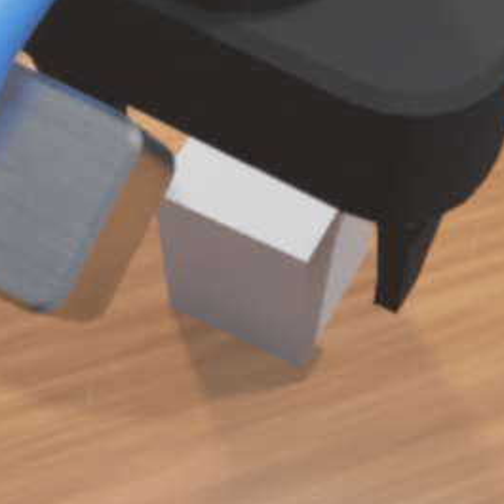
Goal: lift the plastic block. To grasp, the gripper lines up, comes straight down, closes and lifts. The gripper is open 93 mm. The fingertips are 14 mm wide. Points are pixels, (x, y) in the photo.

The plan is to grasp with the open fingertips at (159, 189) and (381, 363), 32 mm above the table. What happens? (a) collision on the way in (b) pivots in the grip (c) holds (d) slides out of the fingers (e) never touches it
c
